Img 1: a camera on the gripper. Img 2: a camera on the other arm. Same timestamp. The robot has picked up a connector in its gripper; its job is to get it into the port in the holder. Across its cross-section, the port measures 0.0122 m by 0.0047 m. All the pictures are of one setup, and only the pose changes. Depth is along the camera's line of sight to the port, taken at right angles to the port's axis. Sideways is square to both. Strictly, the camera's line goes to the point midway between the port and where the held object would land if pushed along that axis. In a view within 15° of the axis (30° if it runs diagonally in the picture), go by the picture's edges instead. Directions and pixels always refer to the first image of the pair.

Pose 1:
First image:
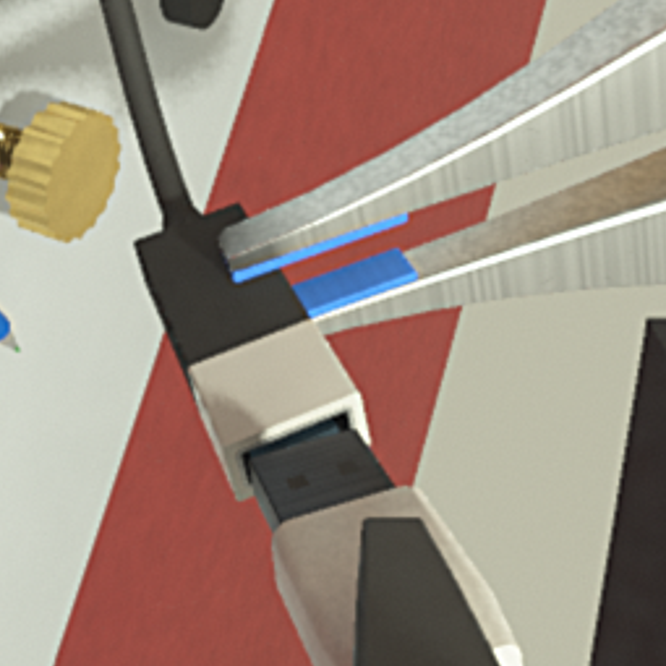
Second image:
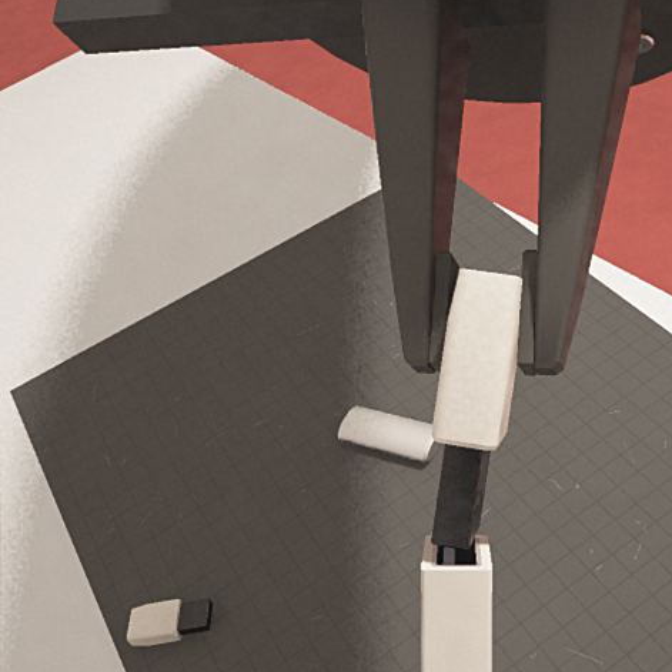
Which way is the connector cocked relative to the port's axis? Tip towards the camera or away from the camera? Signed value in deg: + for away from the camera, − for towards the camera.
8

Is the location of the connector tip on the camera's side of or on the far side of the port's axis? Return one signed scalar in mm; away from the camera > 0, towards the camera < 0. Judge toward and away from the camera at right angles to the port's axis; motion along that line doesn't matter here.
0

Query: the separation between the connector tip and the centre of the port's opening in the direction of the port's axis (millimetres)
2 mm

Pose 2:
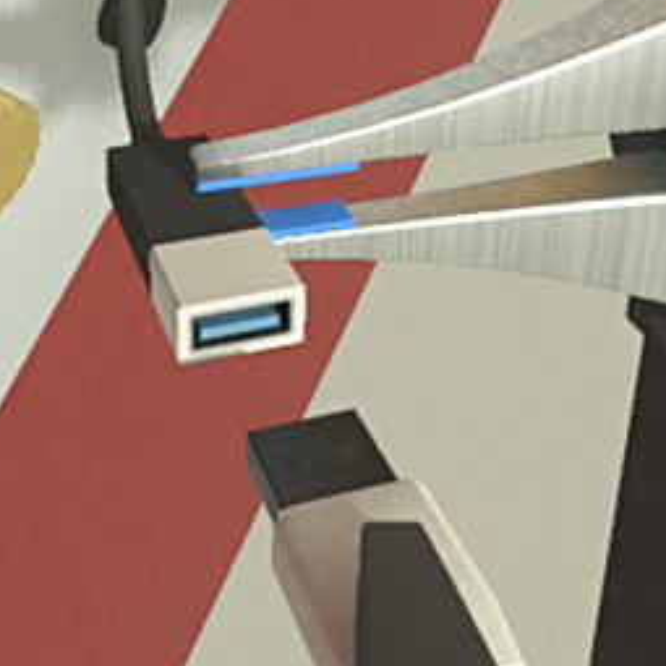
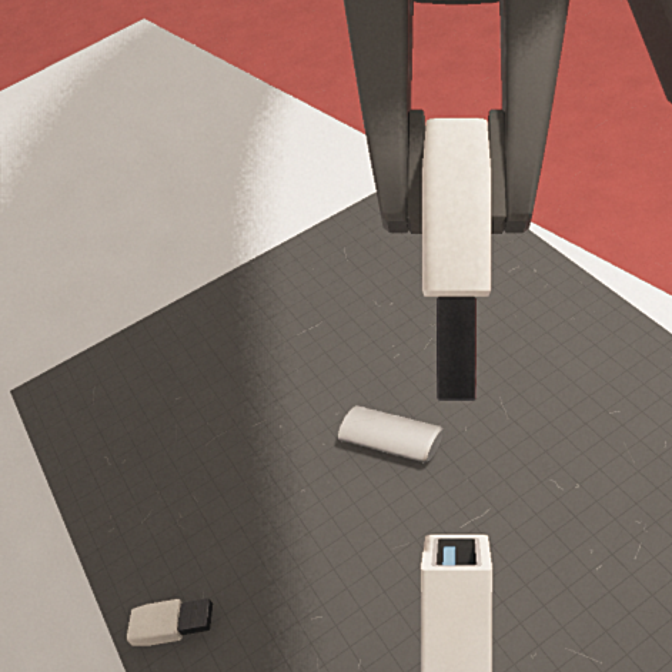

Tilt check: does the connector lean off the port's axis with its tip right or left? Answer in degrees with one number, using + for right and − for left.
0

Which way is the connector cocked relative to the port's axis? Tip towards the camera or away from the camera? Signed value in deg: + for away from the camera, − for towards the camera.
0

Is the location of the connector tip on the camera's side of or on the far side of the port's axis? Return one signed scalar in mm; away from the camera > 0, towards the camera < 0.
0

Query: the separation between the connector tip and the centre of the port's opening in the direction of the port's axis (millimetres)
19 mm

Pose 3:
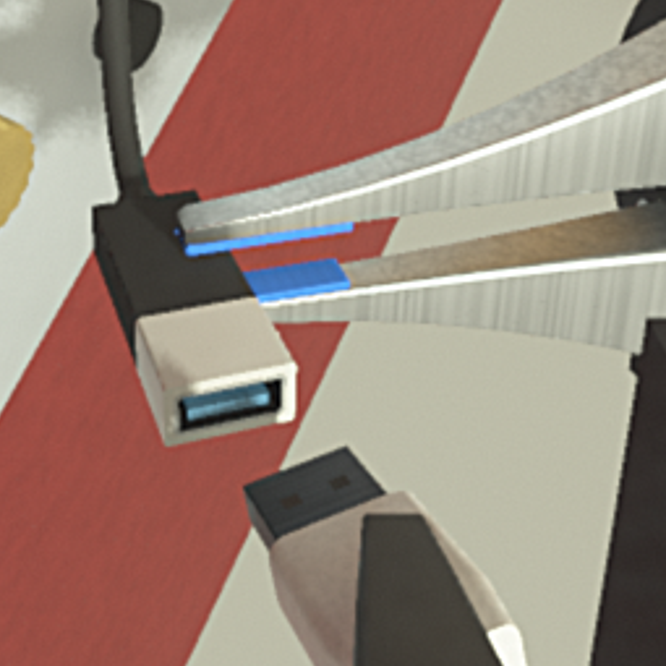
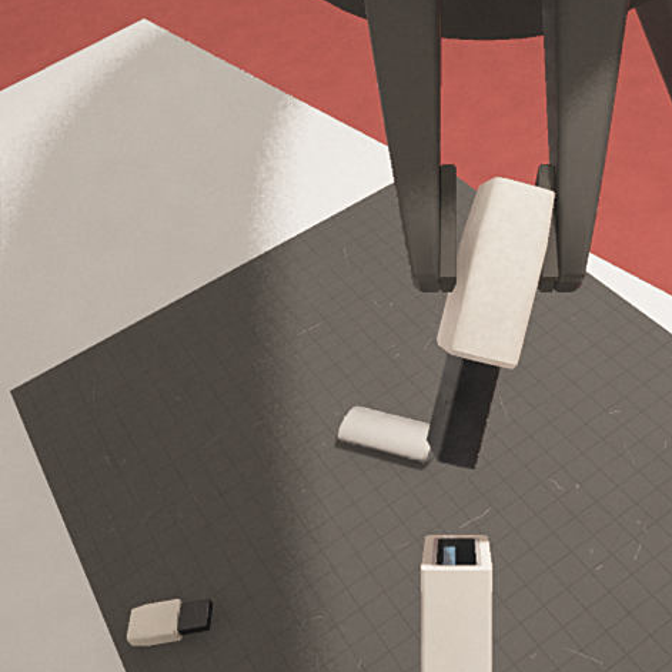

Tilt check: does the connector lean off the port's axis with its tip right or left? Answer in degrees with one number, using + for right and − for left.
-6

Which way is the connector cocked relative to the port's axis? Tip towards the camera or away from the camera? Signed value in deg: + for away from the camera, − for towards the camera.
13

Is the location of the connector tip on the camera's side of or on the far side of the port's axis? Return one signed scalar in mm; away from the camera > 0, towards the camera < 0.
2

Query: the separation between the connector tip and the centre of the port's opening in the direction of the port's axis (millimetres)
12 mm
